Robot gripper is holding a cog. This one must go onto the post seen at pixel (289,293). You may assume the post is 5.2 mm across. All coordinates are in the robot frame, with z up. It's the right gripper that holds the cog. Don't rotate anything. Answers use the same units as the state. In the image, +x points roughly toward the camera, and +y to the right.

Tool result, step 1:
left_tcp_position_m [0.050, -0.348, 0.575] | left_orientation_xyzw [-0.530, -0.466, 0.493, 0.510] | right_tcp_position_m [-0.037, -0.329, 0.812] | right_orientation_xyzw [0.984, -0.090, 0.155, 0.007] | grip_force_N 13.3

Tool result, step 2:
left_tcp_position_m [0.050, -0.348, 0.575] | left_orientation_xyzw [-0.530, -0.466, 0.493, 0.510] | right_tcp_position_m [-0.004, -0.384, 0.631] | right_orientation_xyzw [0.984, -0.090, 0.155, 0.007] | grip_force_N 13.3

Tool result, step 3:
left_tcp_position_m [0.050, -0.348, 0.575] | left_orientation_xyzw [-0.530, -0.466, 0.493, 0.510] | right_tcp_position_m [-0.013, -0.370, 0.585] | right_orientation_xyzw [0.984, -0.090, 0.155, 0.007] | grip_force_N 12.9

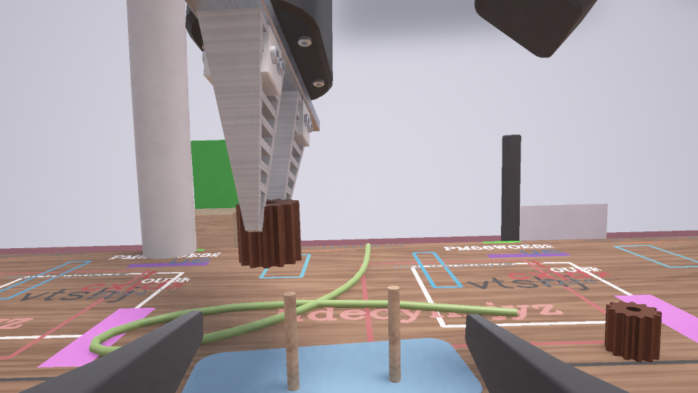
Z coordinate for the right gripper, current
0.585 m

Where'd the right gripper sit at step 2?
[-0.004, -0.384, 0.631]
